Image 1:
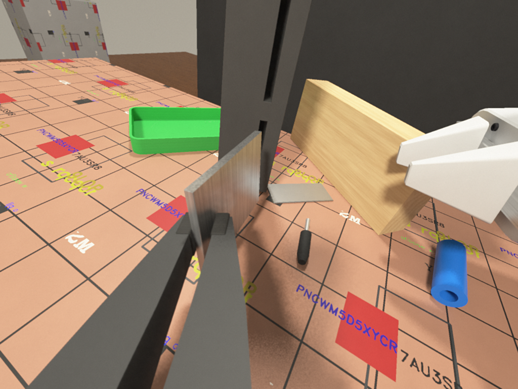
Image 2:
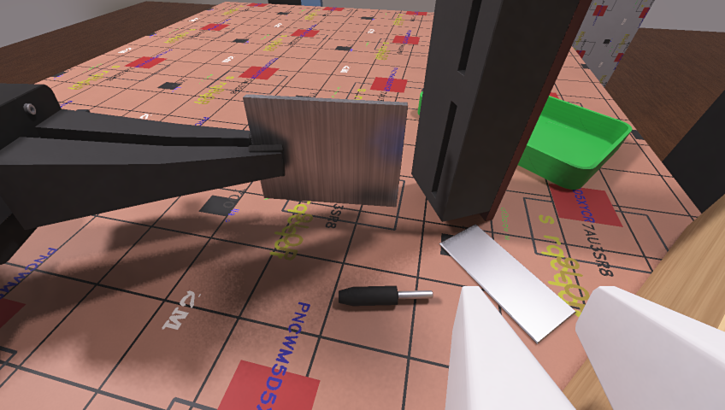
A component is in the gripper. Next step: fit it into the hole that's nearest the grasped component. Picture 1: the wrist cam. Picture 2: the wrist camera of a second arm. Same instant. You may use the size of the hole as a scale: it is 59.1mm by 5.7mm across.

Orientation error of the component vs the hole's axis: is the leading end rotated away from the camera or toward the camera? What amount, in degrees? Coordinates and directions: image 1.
Away, 4 deg
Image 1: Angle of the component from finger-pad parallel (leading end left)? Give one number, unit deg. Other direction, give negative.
-21
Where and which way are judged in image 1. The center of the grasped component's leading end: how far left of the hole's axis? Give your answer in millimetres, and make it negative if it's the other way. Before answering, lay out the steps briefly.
Leading end at (257, 168), hole at (257, 155)
Gap along the axis ≈ 23.6 mm
Pushed straight in, it lands at (257, 153)
Its miss has a component of 0.2 px right
Scale that way ≈ 1.2 px/mm
Offset = 0.2 / 1.2 = 0.2 mm
Answer: -0.2
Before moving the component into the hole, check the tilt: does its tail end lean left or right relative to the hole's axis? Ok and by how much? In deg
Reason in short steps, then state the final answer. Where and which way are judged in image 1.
Leading end at (257, 168)
50 mm back along its center line: (224, 207)
If it were straight, that would be at (255, 216)
The difference has a component of 30.8 px left
At about 1.74 px/mm, that's 30.8 / 1.74 = 17.7 mm
Its tail end leans asin(17.7 / 50) = 21° that way, so its leading end points right
Answer: Left, 21 deg
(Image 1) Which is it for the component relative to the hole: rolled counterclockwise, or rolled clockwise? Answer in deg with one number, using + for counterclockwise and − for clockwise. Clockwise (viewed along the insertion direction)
8
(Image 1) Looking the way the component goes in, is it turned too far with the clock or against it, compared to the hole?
Against it
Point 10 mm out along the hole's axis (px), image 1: (257, 161)
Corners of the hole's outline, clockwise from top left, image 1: (260, 120), (267, 121), (255, 183), (249, 182)
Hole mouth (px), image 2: (442, 155)
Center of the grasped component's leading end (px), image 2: (401, 159)
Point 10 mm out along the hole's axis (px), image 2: (425, 158)
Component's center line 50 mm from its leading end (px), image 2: (306, 154)
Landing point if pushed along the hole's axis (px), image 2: (442, 152)
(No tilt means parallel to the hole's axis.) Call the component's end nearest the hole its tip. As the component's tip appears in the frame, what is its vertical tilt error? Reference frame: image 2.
Tip tilted down
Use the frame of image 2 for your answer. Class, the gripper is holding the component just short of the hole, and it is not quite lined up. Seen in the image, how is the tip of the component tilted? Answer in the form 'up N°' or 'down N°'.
down 14°
